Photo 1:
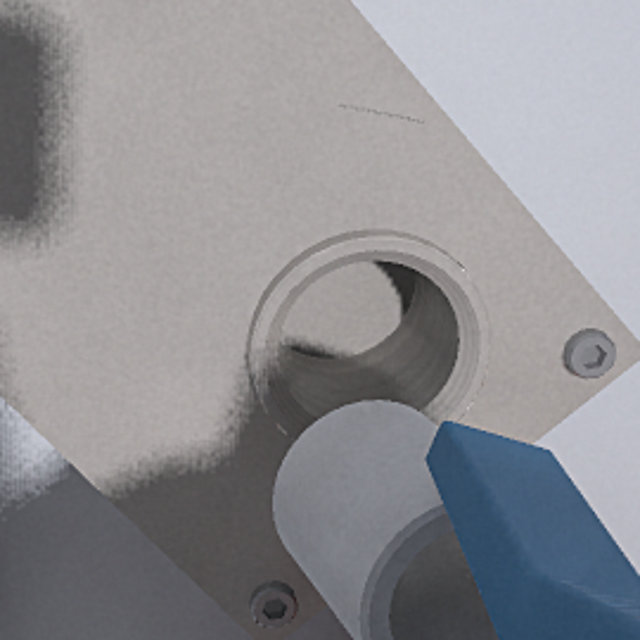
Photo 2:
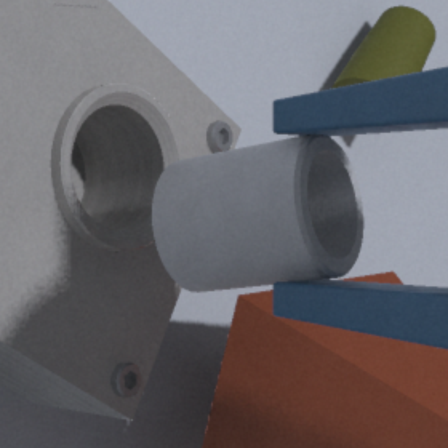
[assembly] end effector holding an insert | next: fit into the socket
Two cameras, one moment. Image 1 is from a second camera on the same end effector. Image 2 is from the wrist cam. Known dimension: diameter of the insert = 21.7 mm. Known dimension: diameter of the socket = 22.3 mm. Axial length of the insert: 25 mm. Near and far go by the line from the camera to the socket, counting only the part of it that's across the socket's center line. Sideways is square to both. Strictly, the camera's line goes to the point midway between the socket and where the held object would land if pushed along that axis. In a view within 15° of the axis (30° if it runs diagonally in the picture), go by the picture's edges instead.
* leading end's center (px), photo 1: [364, 490]
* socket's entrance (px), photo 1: [372, 353]
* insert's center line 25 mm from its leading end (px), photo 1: [465, 600]
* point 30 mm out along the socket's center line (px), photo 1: [435, 470]
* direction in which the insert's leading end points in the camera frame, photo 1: [-0.24, -0.27, 0.93]
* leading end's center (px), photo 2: [191, 225]
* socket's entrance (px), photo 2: [127, 166]
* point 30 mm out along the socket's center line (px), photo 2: [260, 155]
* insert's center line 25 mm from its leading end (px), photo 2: [330, 204]
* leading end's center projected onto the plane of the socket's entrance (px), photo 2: [125, 227]
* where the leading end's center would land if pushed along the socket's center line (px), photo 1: [337, 428]
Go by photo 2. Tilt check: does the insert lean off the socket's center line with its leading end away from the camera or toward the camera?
toward
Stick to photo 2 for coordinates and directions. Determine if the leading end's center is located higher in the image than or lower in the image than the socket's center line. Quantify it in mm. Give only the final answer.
lower, 10.5 mm
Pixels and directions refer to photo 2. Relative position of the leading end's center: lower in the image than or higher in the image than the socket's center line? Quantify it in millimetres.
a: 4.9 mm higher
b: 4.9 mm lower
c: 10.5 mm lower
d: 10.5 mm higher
c
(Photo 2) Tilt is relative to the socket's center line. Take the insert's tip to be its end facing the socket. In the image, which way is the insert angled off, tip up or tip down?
Tip down
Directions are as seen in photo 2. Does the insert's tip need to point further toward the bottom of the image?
No
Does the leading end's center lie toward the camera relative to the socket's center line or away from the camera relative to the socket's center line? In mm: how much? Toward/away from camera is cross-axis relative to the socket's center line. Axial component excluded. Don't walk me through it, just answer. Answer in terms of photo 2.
toward, 1.1 mm
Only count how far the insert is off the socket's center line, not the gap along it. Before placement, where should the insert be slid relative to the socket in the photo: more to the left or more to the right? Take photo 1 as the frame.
It should be slid more to the right.
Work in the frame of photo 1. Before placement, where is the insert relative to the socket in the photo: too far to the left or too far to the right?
It's too far to the left.
